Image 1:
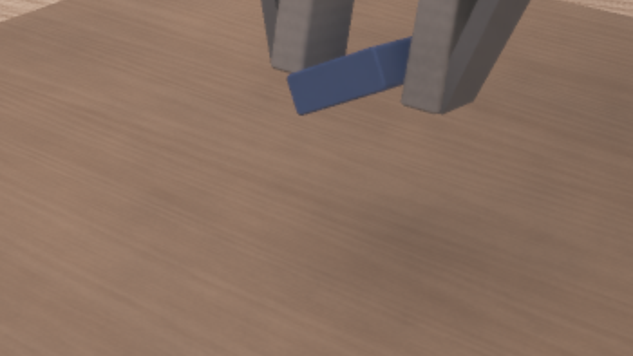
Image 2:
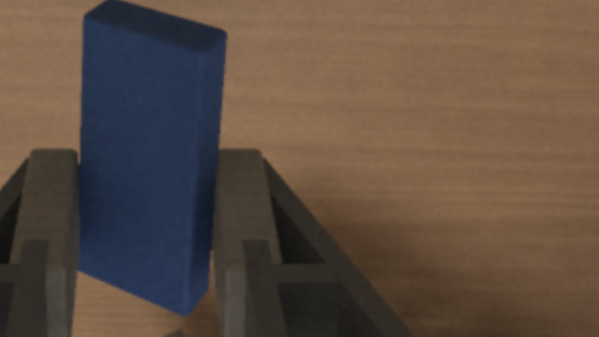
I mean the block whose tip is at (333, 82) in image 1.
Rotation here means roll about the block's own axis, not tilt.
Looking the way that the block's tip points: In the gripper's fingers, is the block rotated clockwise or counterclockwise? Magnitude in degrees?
clockwise, 30°
